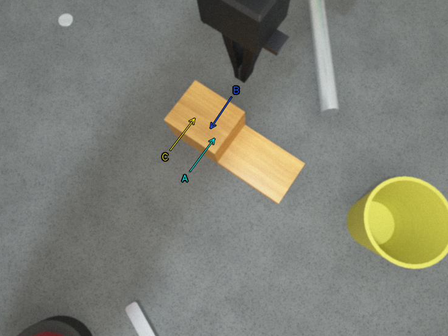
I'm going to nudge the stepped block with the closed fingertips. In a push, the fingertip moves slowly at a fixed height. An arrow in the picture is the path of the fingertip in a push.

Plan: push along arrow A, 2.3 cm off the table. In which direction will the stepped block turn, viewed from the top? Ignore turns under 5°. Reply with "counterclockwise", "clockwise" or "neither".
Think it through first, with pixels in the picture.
The push goes from (190, 171) to (214, 138).
In the picture, it goes mostly up.
The center of mass is at (219, 133).
The push's line passes through the center of mass.
Pushing up, through the center of mass, slides it with almost no turn.
Answer: neither
